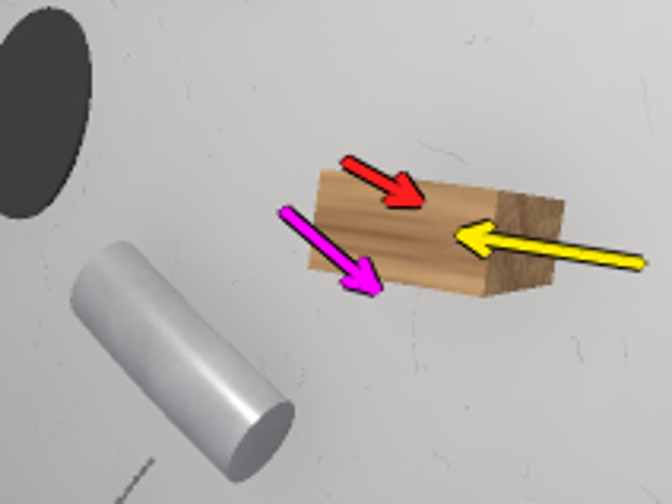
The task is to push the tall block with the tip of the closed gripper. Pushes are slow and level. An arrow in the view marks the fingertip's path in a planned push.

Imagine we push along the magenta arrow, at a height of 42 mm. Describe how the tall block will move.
It slides, and turns counterclockwise by about 25° (seen from above).
